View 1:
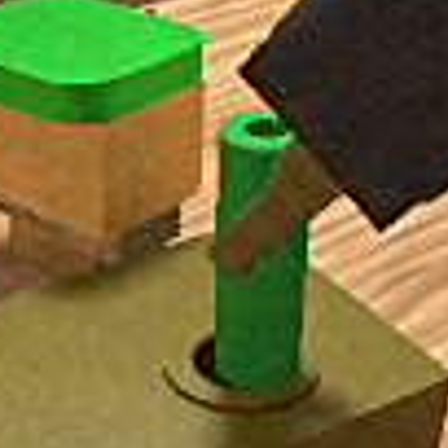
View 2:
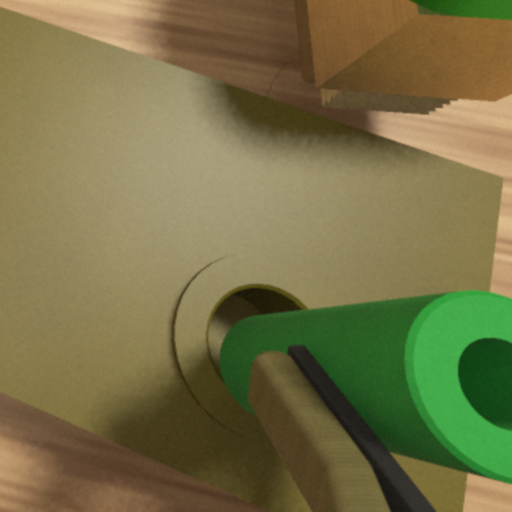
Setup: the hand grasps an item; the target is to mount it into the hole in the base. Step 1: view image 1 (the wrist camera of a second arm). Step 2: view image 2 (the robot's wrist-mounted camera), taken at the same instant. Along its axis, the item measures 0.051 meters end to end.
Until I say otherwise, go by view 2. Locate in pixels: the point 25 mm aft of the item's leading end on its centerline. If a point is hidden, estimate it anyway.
(348, 372)
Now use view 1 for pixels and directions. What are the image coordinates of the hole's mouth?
(241, 357)
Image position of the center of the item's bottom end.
(256, 363)
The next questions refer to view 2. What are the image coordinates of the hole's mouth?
(266, 344)
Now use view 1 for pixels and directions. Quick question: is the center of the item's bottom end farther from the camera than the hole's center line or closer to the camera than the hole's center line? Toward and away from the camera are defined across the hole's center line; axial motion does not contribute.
closer
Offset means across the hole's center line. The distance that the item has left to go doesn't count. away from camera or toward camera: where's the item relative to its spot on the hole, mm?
toward camera, 2.0 mm
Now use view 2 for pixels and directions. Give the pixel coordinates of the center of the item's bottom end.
(269, 366)
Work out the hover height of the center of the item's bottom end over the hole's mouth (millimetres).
0.4
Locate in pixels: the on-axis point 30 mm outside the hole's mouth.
(366, 351)
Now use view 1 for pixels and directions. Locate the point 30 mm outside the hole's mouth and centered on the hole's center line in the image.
(251, 230)
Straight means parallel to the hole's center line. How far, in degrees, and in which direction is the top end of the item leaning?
2° to the left
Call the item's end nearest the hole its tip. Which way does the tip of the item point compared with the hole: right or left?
Right
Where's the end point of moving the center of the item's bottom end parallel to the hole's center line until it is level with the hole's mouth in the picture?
(256, 364)
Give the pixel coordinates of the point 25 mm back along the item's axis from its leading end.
(261, 256)
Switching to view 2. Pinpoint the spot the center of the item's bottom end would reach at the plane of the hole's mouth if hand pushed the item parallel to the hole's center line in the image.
(268, 366)
